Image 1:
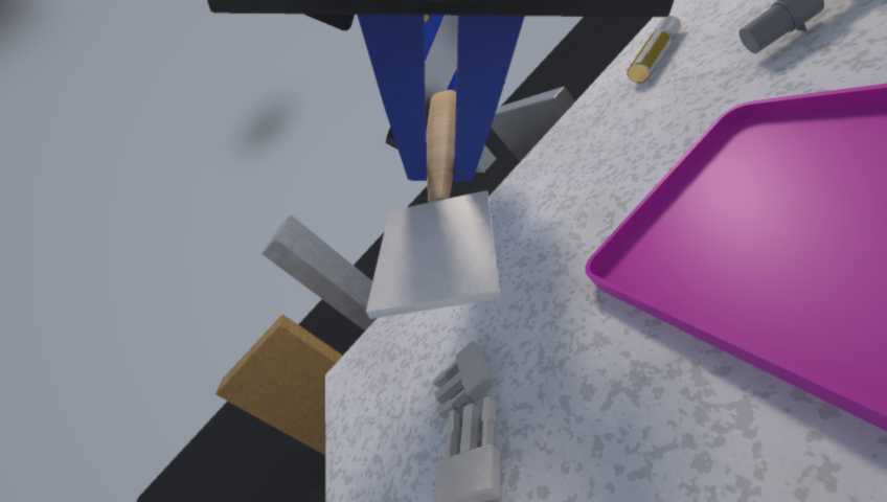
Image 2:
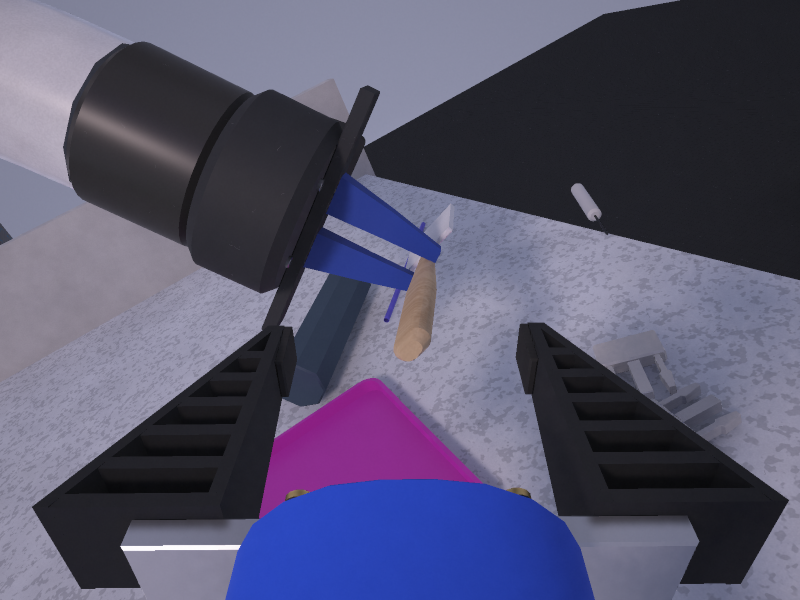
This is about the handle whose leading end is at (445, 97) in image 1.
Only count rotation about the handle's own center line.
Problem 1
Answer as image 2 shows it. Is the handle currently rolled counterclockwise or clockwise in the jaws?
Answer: Clockwise

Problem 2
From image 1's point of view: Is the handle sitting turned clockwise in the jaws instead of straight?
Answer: No

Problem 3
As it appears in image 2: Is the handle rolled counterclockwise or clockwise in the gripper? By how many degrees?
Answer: Clockwise, 16°

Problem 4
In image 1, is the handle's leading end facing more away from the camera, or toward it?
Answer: Away
